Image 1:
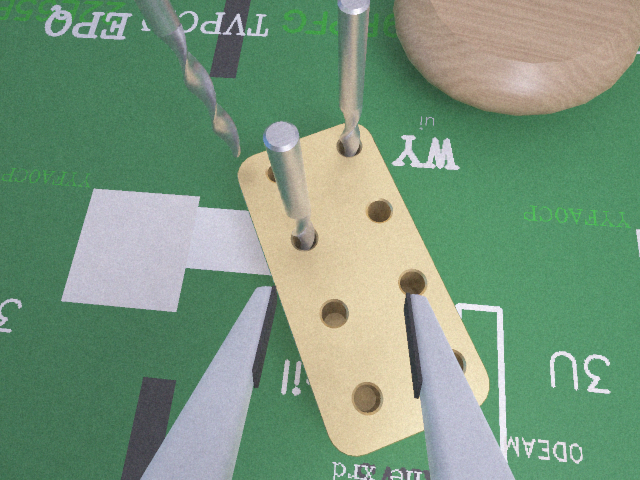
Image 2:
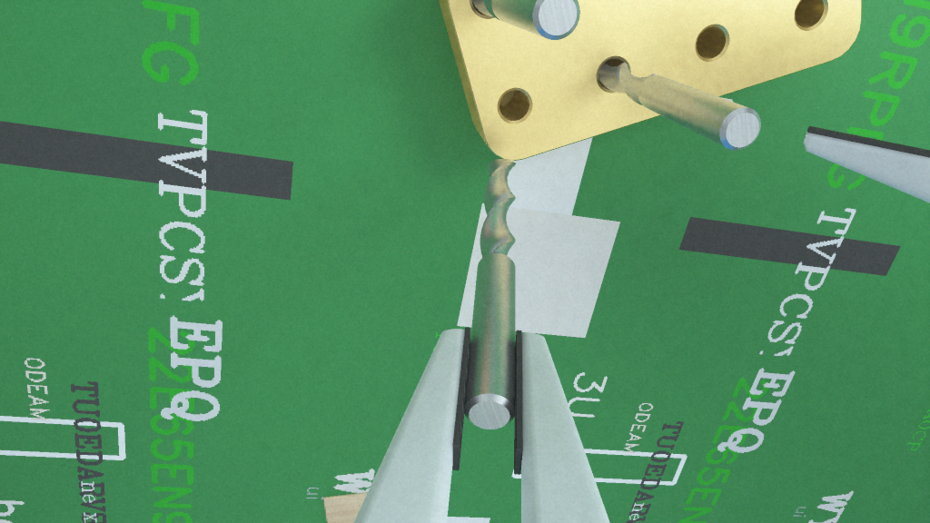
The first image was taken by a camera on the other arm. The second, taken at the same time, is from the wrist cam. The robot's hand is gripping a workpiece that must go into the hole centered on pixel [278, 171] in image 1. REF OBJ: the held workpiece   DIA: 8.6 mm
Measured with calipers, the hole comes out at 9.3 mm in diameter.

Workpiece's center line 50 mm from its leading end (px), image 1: [174, 40]
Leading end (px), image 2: [501, 164]
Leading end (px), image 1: [236, 149]
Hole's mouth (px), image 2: [515, 106]
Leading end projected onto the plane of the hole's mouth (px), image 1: [241, 162]
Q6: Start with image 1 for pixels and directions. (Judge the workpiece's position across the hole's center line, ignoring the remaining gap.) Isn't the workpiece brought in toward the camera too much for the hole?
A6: No
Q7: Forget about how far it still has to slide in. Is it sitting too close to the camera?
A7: No
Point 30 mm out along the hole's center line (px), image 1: [267, 130]
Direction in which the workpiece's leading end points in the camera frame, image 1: [0.22, 0.49, 0.84]
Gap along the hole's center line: 10.5 mm
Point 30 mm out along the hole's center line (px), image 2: [538, 128]
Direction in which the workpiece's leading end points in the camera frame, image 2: [0.07, -0.56, 0.83]
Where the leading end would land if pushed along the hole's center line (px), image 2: [495, 155]
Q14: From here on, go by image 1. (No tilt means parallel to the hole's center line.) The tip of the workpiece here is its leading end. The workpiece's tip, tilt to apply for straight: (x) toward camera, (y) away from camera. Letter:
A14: y
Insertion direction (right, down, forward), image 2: [-0.13, -0.42, 0.90]
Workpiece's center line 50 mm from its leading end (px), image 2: [496, 257]
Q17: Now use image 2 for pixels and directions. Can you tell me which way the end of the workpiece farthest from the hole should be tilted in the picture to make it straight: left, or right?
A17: Right
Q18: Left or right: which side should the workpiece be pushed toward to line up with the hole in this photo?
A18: right
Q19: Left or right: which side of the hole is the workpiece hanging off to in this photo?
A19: left
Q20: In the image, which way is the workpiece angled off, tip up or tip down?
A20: Tip up
